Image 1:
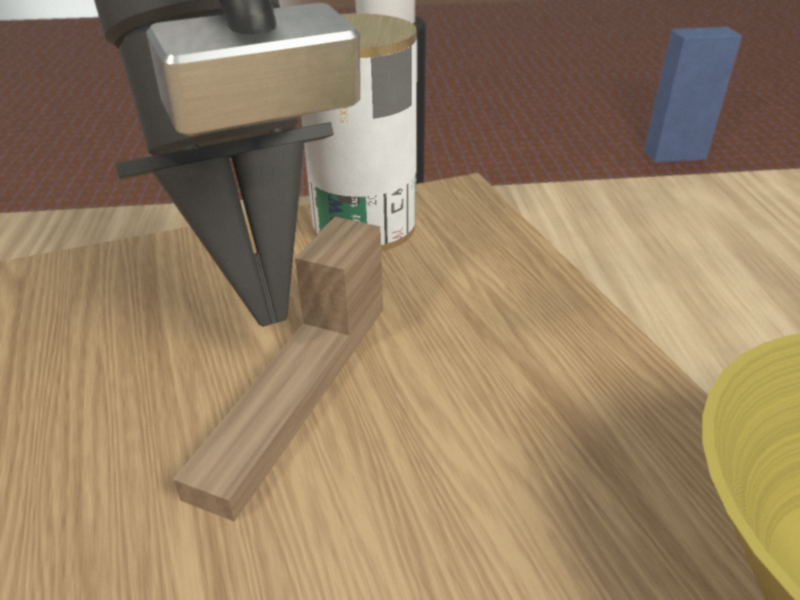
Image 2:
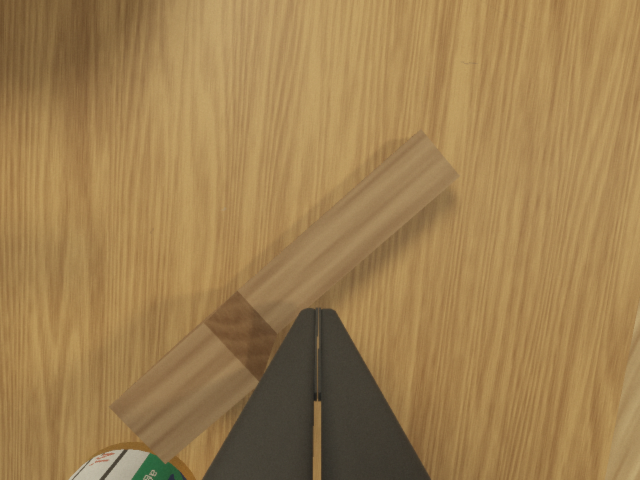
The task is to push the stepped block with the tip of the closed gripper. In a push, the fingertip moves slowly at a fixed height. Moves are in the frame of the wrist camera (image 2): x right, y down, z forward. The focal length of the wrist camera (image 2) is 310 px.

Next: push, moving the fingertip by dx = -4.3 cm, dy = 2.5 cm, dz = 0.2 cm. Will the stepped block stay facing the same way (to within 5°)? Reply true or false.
false

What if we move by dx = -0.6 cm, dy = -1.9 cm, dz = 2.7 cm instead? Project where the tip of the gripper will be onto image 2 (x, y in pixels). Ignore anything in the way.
(304, 256)

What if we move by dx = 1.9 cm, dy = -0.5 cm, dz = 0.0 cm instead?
(370, 297)

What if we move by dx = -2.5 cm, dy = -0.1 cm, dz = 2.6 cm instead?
(264, 297)

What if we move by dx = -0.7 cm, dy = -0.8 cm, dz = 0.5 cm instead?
(298, 288)
